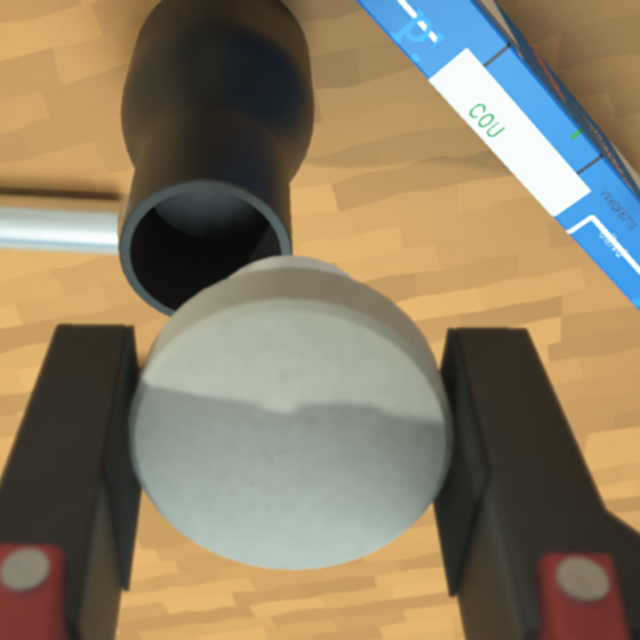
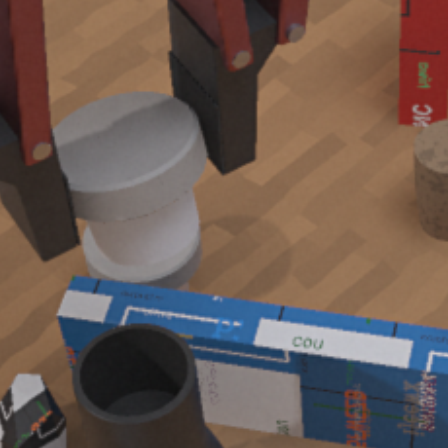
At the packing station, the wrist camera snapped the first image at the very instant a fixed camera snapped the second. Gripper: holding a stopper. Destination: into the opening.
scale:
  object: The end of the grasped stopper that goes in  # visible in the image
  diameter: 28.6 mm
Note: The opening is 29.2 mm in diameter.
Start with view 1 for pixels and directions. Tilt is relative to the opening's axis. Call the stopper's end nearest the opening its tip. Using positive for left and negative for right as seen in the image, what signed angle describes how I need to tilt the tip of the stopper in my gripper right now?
2°
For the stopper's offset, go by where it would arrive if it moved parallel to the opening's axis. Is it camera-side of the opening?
Yes.
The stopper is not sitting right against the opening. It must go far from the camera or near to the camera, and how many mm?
Far from the camera, by 11.0 mm.
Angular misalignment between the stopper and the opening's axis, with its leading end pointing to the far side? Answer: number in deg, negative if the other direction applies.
12
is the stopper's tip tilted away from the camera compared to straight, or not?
yes
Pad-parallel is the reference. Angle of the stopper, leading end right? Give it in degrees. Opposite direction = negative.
2
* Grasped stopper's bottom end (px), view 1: (290, 338)
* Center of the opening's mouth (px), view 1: (205, 257)
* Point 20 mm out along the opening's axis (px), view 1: (199, 322)
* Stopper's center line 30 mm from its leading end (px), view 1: (288, 449)
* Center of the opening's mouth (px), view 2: (133, 371)
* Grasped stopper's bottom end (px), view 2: (147, 231)
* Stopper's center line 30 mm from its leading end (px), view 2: (118, 137)
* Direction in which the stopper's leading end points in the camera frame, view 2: [0.19, 0.75, 0.63]
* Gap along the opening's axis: 37.2 mm
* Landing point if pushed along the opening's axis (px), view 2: (163, 320)
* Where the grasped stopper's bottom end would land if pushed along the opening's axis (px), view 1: (285, 209)
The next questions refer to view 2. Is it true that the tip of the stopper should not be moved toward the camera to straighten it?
Yes
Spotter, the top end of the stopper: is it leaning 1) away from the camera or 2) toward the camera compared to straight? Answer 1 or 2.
1
